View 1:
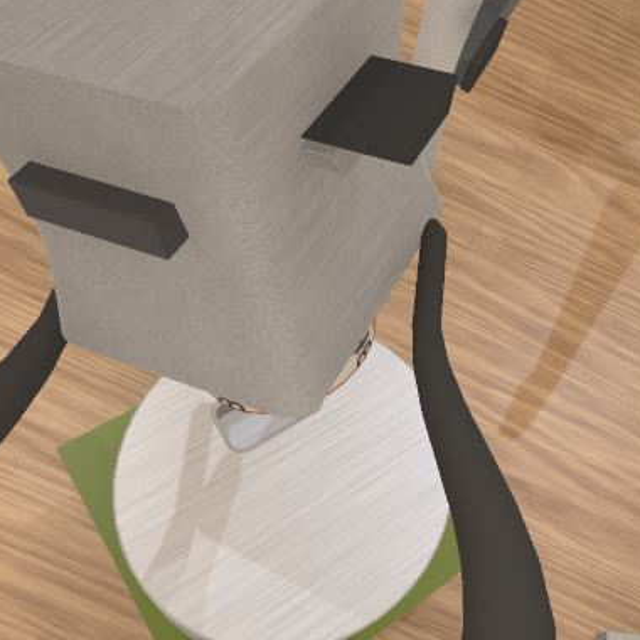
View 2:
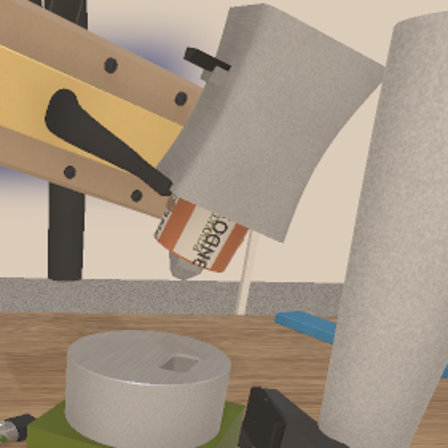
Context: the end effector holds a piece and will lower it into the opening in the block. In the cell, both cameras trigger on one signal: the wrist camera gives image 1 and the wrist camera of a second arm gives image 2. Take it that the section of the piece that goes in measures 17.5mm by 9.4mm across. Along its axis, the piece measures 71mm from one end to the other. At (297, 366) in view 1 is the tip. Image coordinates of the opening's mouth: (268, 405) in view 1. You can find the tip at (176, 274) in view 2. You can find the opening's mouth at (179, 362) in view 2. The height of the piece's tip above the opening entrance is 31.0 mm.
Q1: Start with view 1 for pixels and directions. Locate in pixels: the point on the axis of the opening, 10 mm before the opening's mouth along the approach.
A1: (270, 389)
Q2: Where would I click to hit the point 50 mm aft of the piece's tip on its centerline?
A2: (220, 116)
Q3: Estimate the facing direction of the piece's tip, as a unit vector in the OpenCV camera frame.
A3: [0.00, 0.69, 0.72]
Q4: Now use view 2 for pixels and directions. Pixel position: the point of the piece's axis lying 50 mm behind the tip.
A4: (260, 118)
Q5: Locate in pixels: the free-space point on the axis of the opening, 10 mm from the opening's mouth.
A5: (182, 335)
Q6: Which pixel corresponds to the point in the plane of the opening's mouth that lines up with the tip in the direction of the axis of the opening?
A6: (166, 361)
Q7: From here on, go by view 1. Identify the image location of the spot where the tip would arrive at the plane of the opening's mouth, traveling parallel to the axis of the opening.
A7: (287, 421)
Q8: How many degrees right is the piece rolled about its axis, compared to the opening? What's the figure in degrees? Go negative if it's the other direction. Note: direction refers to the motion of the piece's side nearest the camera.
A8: 31
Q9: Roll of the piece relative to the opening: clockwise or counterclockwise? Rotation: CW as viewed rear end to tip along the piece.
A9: counterclockwise
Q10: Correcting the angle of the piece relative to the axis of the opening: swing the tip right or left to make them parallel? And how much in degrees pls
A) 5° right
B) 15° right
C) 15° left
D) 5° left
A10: C
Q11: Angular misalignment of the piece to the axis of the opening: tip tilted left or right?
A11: right
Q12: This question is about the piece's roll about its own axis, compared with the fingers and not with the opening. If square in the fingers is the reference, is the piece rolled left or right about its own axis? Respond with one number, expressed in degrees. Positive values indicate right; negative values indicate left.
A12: -21
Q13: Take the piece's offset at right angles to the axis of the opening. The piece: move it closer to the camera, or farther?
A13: Farther
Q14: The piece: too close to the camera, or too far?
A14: Too close
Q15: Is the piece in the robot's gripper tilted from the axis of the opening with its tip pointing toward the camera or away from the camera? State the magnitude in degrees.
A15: toward, 16°
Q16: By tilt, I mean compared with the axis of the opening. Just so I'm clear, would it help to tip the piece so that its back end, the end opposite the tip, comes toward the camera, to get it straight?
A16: Yes
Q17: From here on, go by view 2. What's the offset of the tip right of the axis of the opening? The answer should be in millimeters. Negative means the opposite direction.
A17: -4.7
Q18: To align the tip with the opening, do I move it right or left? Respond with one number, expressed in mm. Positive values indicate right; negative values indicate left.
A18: 4.7
